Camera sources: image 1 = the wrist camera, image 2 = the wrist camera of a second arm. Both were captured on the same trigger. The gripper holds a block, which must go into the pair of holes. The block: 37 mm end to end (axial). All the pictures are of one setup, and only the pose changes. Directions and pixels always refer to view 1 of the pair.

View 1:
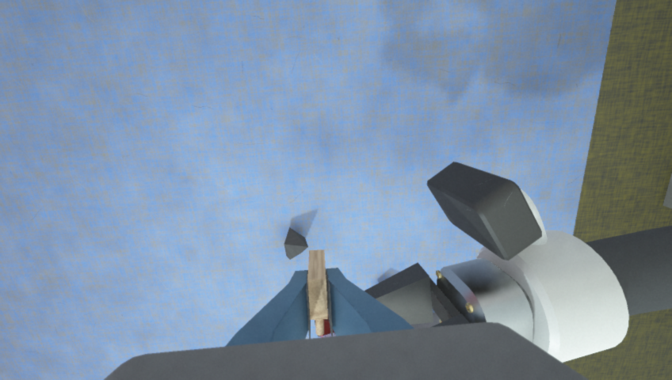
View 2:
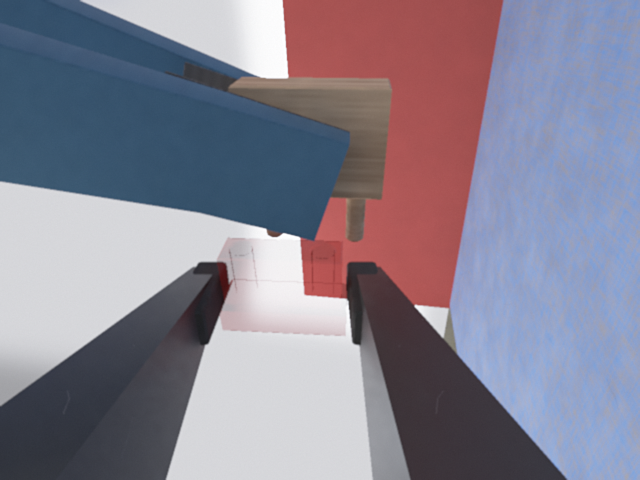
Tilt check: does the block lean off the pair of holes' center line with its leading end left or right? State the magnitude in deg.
0.0°

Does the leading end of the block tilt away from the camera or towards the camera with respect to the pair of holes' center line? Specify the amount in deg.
0.0°

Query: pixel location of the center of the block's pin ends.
[319, 320]

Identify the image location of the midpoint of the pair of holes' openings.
[330, 329]

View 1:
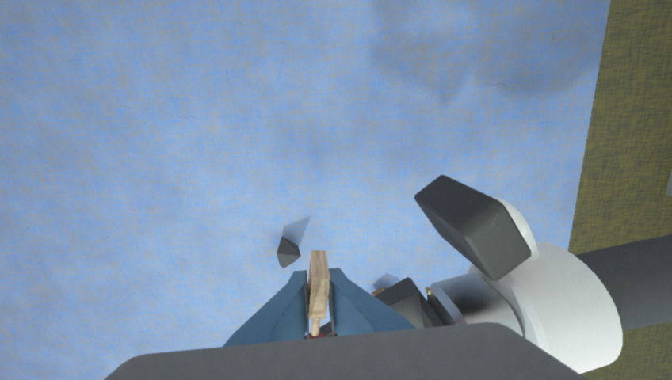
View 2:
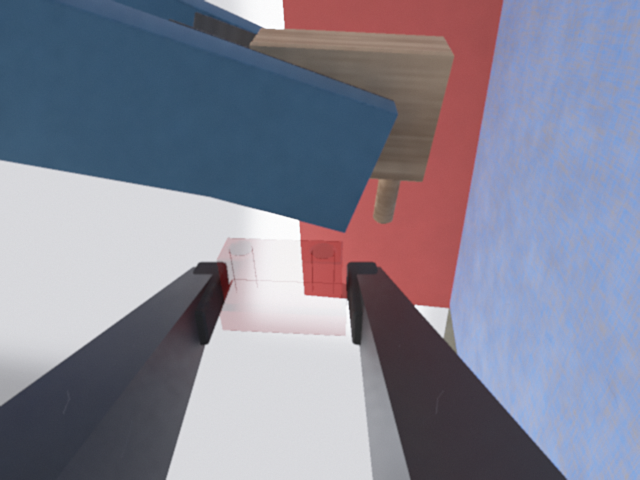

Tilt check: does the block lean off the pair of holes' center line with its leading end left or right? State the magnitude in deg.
Left, 9.2°

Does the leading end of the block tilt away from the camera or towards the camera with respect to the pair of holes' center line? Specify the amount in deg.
Towards, 2.4°

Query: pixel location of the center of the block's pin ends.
[314, 321]

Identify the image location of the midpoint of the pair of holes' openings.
[316, 353]

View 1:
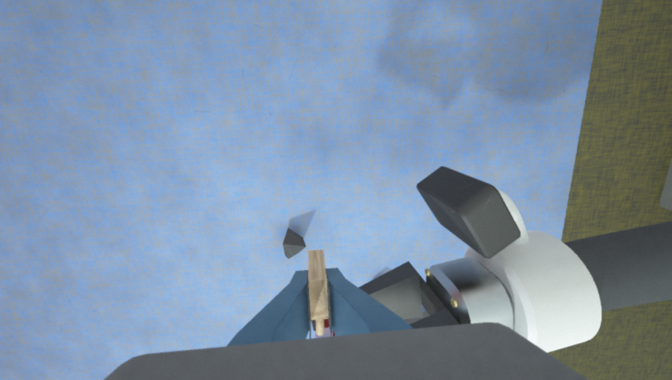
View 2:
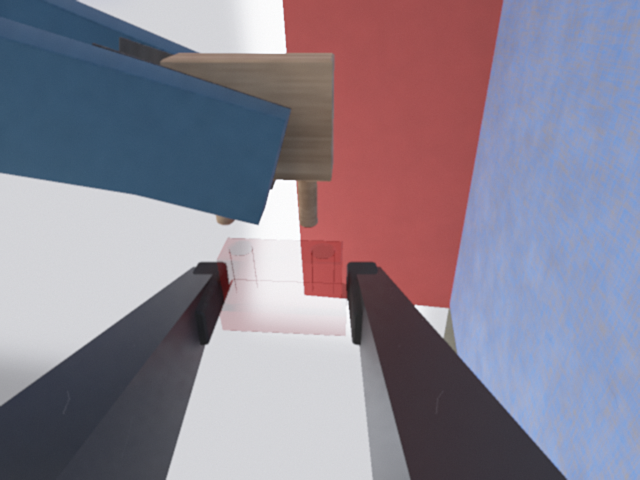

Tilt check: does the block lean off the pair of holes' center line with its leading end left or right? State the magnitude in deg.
0.0°

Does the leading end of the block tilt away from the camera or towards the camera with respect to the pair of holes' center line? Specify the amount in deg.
0.0°

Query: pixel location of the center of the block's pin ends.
[319, 320]

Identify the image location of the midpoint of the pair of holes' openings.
[325, 323]

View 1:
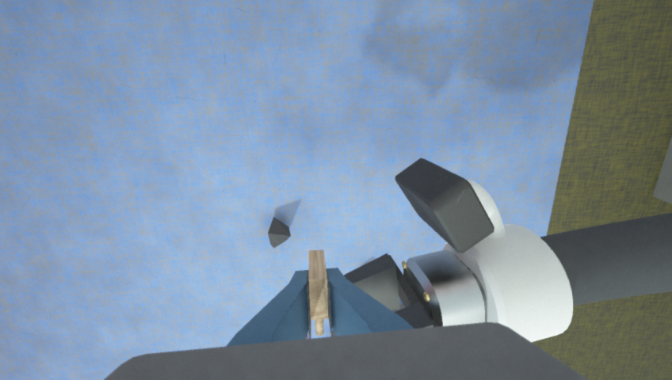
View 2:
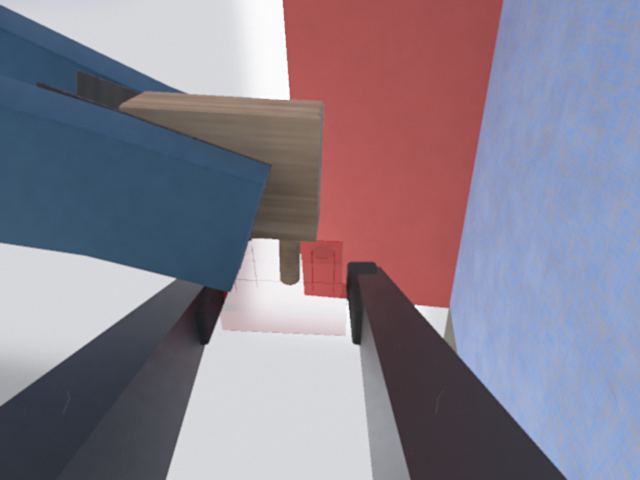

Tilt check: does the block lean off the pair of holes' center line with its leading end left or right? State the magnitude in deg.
Left, 0.5°

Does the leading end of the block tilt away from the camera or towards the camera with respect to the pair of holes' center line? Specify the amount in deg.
Towards, 2.6°

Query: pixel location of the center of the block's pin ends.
[319, 320]

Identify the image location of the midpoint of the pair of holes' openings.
[298, 315]

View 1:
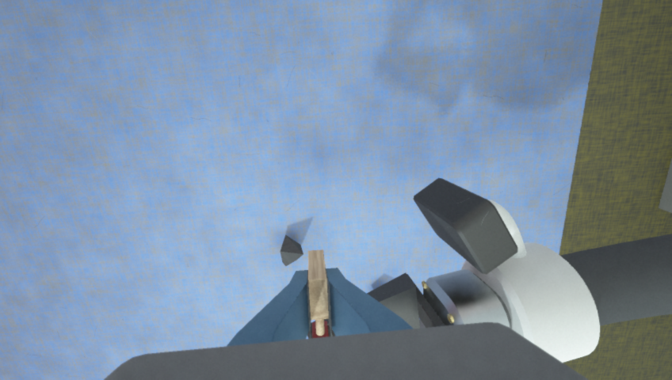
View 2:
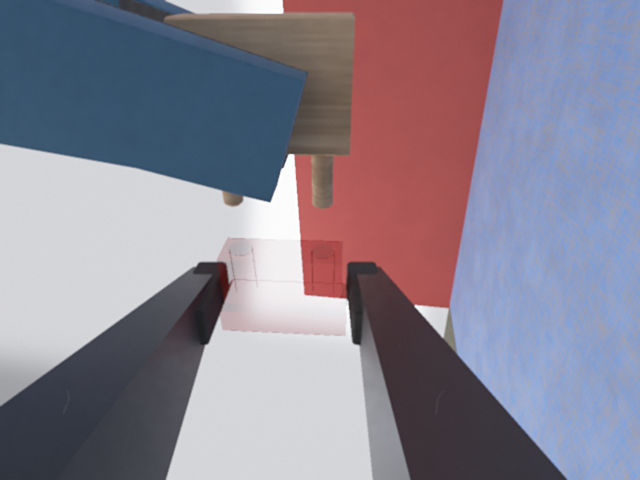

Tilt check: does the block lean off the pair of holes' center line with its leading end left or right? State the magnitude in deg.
0.0°

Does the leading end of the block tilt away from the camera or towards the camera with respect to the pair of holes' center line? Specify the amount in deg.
0.0°

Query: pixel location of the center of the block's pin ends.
[319, 320]

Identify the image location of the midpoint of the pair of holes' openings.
[320, 338]

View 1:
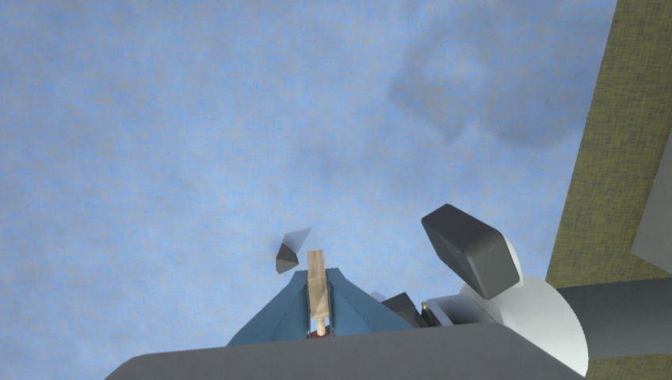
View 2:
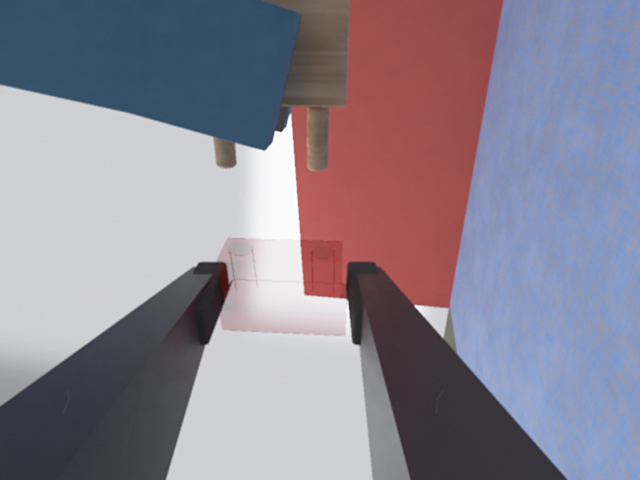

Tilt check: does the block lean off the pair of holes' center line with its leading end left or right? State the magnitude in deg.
Right, 8.1°

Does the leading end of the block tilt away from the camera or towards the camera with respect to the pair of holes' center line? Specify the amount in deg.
Away, 0.7°

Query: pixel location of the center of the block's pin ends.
[320, 321]

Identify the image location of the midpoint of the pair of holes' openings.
[321, 349]
